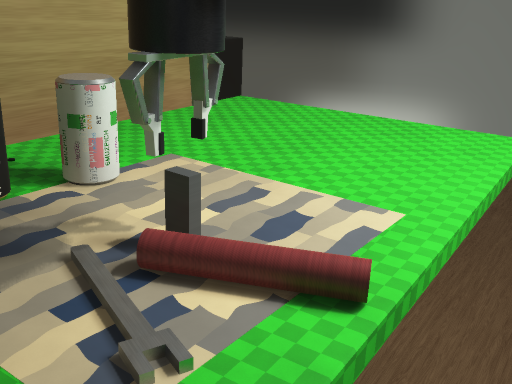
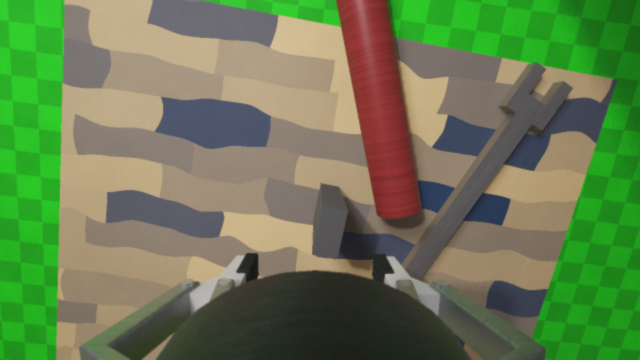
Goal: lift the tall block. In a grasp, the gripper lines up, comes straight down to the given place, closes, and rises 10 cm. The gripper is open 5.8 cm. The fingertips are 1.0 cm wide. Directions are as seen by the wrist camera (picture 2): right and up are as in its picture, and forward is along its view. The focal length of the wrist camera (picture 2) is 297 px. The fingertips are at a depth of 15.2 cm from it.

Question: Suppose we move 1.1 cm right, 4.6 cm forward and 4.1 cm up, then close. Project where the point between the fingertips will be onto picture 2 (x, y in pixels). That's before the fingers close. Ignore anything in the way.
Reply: [332, 184]

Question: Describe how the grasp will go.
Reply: A finger catches its edge, and pushes it aside.
